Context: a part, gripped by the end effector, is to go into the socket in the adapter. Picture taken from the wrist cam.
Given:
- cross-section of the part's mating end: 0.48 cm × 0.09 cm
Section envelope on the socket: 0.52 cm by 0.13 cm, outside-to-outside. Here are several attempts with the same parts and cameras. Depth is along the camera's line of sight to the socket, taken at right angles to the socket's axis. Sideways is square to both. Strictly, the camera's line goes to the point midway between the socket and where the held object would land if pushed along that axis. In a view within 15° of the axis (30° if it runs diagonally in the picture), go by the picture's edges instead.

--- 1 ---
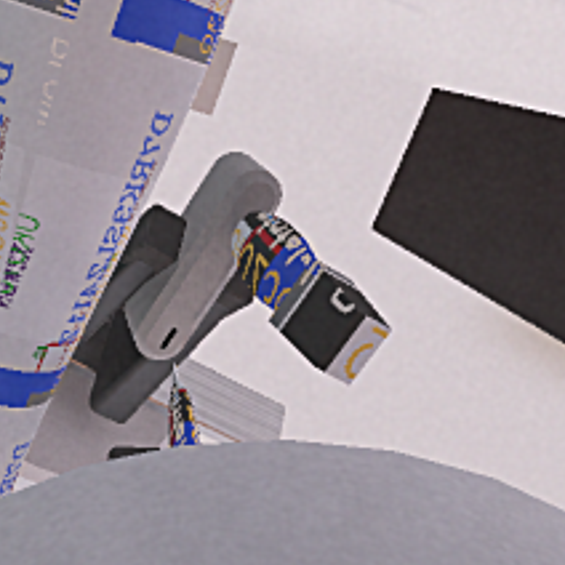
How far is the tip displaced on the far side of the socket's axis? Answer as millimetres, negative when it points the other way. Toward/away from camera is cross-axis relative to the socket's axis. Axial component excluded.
2.1
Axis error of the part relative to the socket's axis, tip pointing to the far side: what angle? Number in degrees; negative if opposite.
9
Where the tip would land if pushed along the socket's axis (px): [163, 350]

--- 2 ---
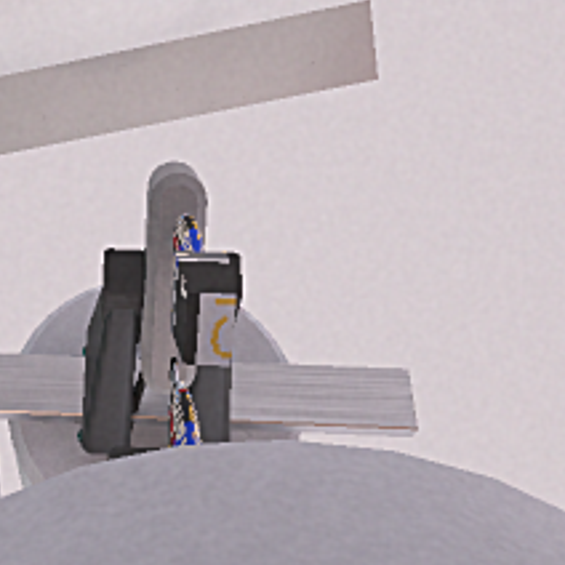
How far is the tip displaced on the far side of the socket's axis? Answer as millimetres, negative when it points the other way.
-0.1
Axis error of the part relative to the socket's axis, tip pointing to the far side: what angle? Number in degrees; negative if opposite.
0
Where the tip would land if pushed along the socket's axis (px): [173, 368]

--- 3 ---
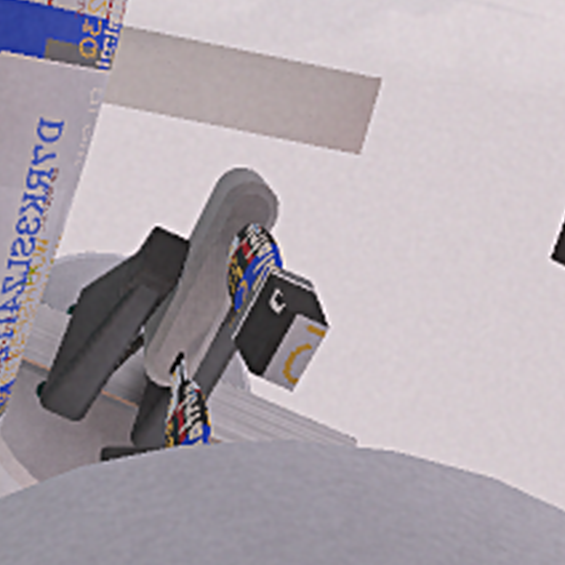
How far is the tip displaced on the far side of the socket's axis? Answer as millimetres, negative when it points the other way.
-0.1
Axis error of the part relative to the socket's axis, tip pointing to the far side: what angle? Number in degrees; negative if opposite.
0
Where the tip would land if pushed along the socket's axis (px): [177, 363]

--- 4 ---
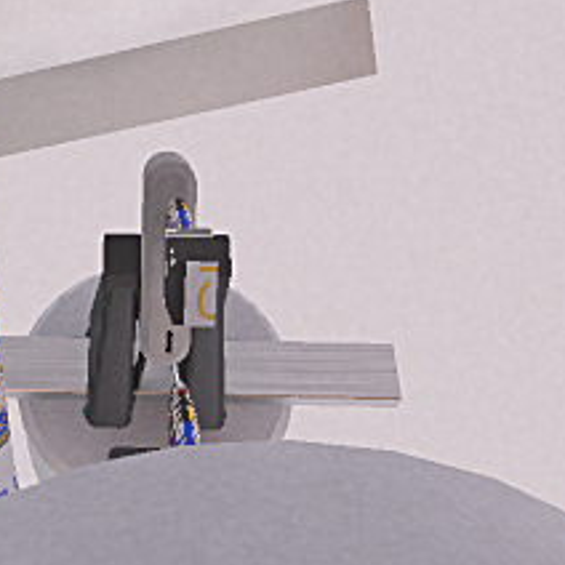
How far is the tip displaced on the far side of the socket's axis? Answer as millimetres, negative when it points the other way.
0.0
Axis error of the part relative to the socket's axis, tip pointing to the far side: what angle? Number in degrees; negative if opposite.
0
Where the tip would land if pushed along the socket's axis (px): [169, 342]

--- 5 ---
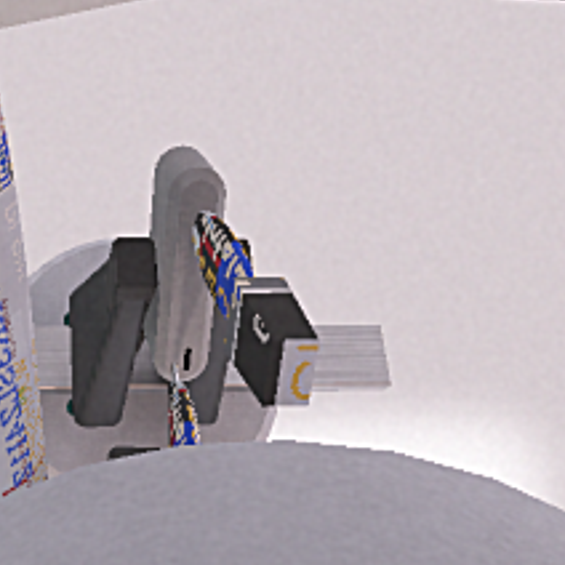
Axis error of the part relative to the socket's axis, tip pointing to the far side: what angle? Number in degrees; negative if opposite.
10
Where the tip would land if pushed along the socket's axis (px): [170, 364]

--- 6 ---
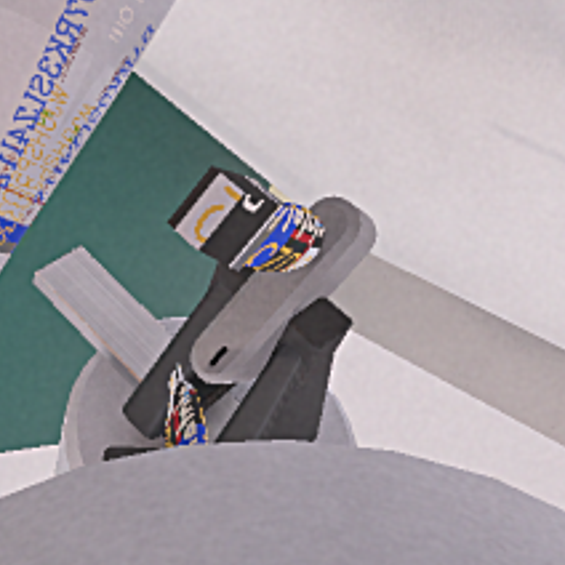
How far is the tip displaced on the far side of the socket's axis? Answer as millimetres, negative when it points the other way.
6.4
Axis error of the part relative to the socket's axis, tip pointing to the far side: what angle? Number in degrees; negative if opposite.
26
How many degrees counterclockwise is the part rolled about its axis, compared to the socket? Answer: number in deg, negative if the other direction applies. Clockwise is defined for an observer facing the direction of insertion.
20
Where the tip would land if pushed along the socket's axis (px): [188, 373]

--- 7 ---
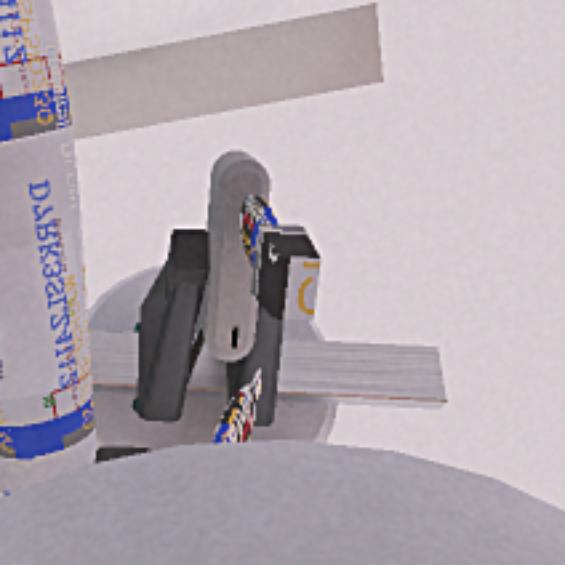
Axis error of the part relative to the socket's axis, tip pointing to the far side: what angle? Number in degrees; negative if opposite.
7
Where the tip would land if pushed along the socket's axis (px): [241, 337]

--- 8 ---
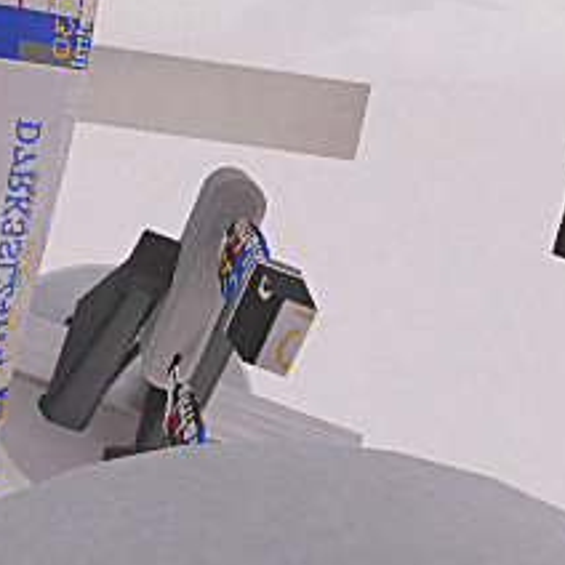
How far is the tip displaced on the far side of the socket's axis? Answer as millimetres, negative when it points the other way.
0.8
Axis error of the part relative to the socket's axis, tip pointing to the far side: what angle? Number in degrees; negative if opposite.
0
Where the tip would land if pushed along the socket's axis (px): [170, 369]
